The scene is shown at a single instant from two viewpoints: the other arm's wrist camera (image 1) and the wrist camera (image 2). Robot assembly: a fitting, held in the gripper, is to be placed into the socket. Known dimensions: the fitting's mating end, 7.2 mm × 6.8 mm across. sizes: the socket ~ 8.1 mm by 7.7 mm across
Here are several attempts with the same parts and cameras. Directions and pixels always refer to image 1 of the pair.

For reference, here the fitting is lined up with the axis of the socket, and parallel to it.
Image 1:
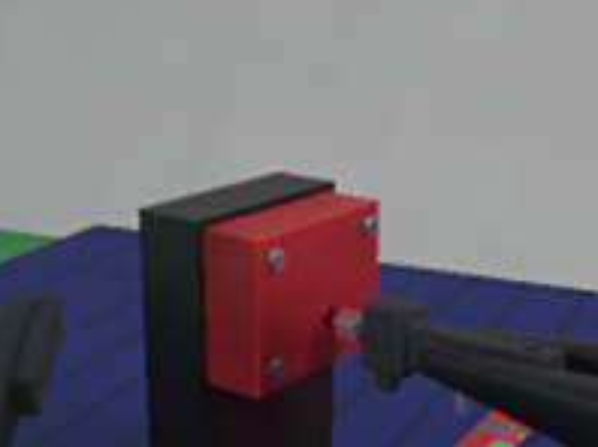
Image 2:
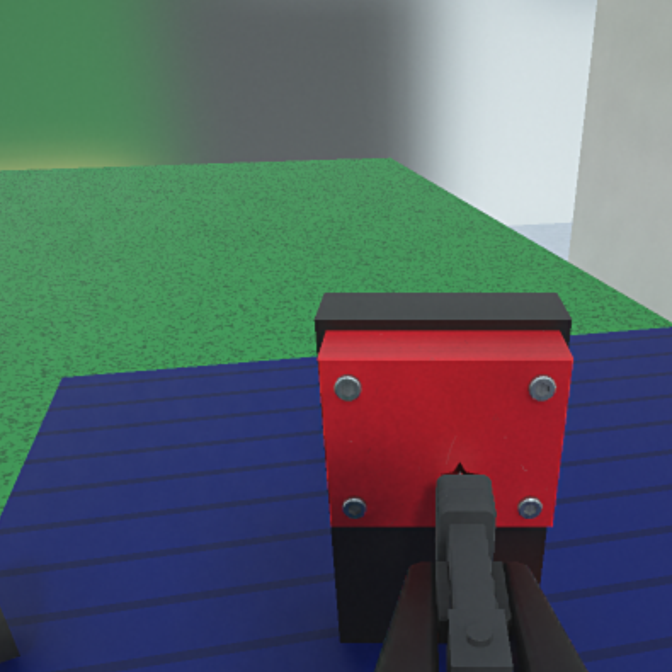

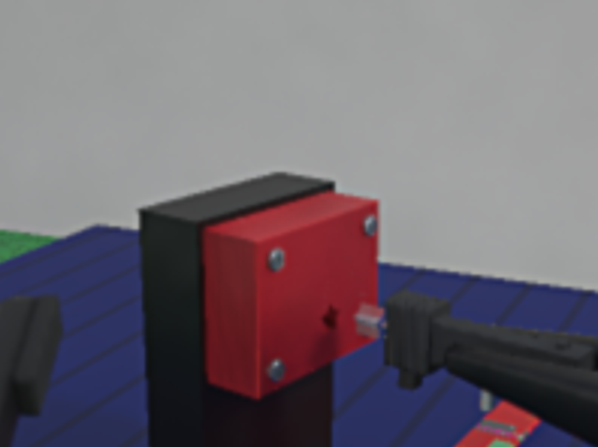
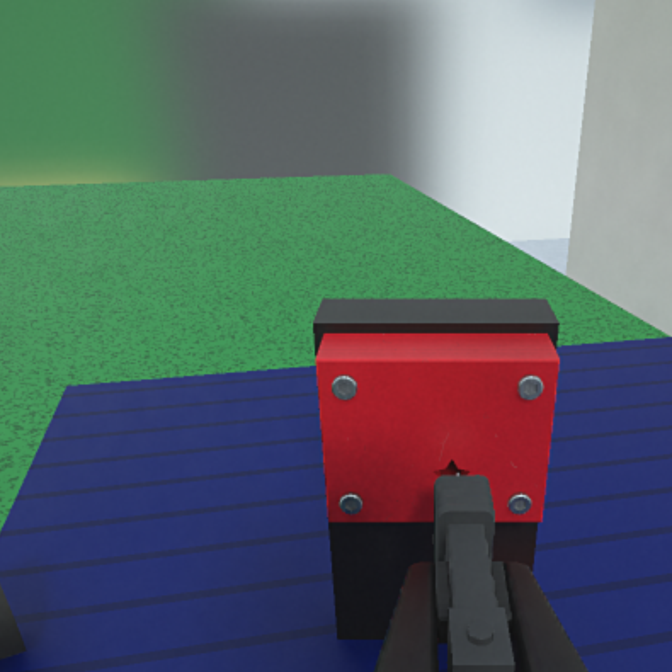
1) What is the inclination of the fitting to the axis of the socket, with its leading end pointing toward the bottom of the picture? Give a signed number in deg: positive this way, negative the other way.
0
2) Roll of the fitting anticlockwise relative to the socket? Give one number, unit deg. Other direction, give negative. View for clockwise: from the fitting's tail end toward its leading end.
0
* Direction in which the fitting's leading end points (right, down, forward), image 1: [-0.78, -0.18, 0.60]

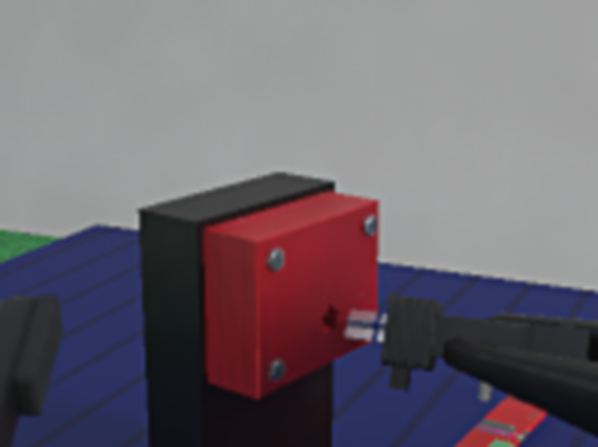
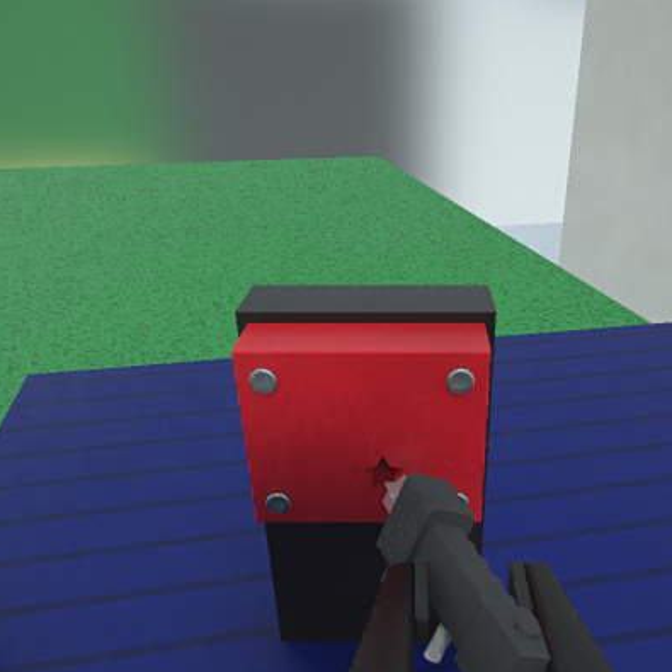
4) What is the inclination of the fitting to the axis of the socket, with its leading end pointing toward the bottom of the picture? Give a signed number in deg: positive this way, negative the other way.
8
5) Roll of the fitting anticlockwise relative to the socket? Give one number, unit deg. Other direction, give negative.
-25
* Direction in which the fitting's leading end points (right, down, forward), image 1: [-0.94, -0.10, 0.32]

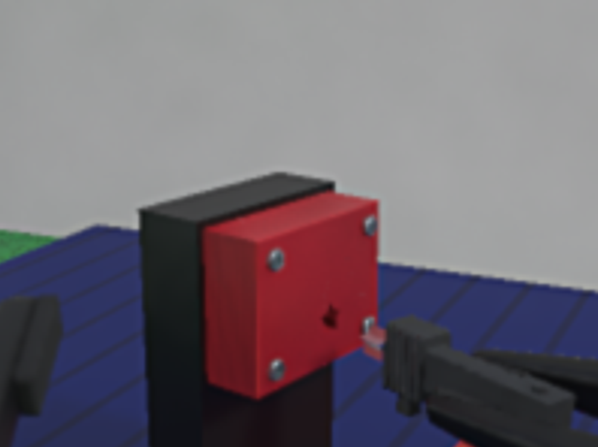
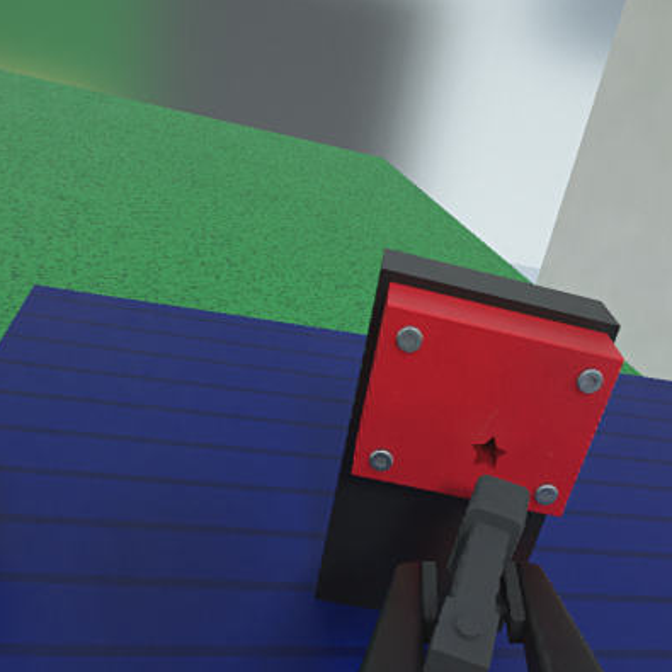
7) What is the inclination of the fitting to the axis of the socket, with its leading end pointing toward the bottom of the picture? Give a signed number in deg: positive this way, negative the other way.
-7
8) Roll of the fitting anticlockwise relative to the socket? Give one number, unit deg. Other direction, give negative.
-1
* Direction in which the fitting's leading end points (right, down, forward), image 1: [-0.61, -0.24, 0.75]
